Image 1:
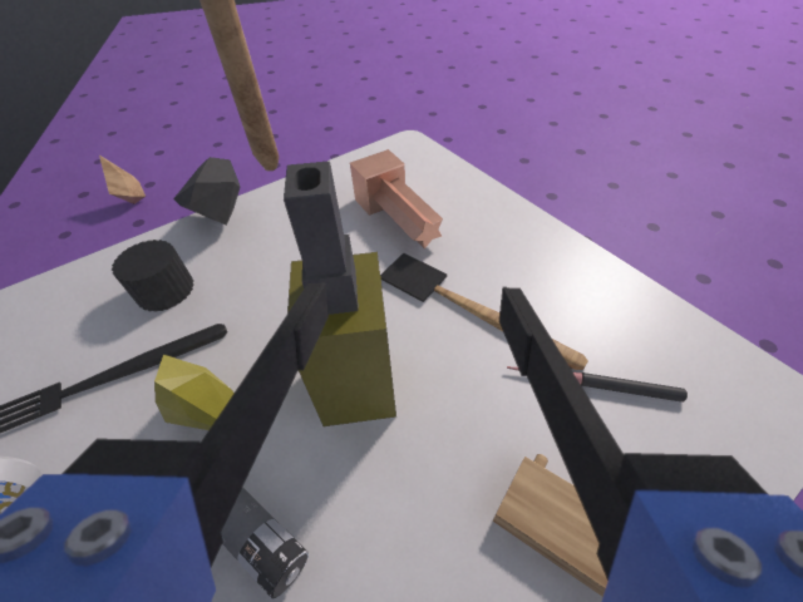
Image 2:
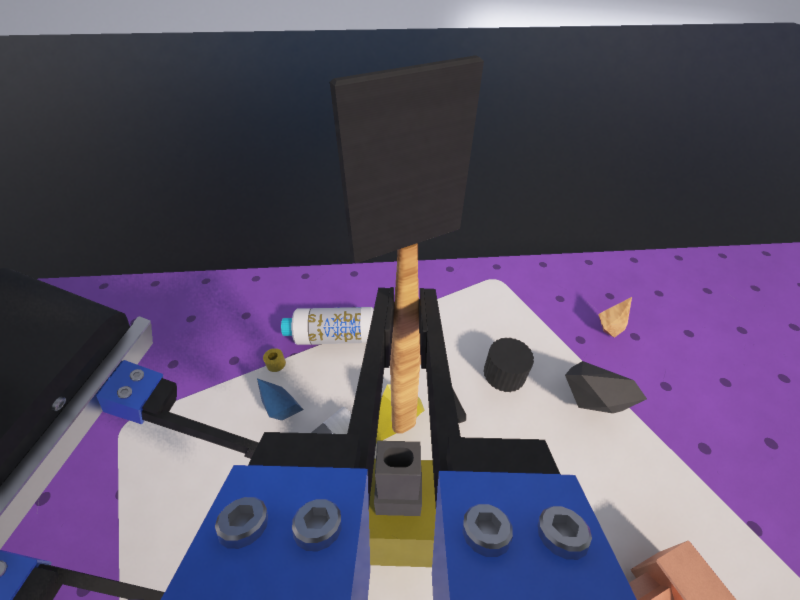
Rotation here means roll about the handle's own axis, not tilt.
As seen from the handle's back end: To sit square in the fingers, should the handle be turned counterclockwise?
no
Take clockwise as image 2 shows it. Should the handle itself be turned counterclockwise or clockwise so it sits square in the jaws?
clockwise
